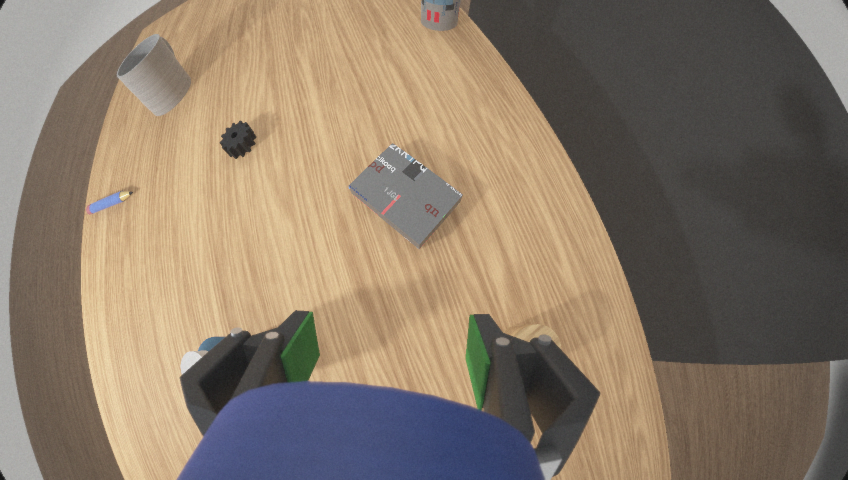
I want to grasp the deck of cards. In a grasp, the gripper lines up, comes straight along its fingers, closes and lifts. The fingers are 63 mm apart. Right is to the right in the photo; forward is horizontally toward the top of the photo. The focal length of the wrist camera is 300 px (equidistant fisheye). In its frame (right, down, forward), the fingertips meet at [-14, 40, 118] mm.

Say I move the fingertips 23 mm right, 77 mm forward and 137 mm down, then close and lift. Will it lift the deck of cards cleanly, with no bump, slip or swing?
No.
